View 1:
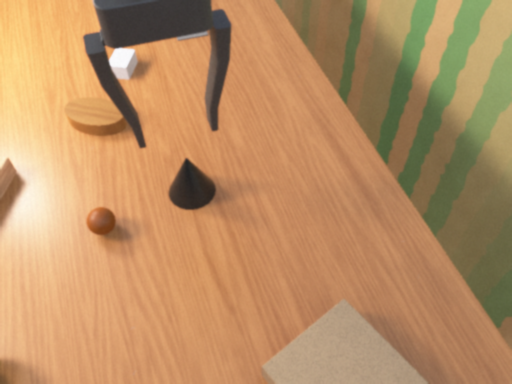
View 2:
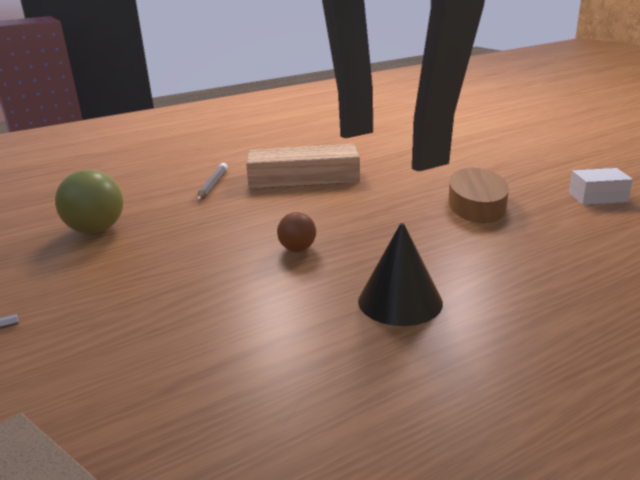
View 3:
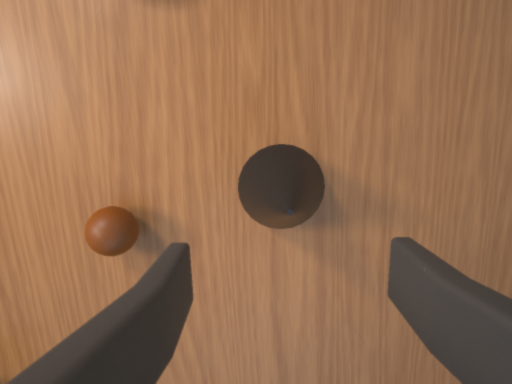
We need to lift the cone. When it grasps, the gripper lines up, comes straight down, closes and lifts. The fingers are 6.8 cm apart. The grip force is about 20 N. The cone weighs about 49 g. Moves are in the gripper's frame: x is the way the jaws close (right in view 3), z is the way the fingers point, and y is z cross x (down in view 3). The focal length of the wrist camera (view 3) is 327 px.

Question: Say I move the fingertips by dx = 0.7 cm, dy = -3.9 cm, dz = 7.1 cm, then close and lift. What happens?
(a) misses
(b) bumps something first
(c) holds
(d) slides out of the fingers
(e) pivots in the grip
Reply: a

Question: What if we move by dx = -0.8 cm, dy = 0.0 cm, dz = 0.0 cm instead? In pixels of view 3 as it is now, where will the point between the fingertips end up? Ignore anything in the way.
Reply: [265, 271]

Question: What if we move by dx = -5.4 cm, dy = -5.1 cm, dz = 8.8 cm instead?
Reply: [181, 122]

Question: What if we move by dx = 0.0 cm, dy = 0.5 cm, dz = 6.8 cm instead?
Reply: [278, 223]

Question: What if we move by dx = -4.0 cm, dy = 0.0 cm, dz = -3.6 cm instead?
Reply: [138, 344]

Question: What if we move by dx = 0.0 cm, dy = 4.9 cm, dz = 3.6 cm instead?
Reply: [283, 330]

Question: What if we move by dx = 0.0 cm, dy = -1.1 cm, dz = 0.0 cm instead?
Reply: [290, 240]

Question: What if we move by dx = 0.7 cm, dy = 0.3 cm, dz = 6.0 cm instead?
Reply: [291, 223]

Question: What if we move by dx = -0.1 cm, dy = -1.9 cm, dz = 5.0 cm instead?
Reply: [278, 187]
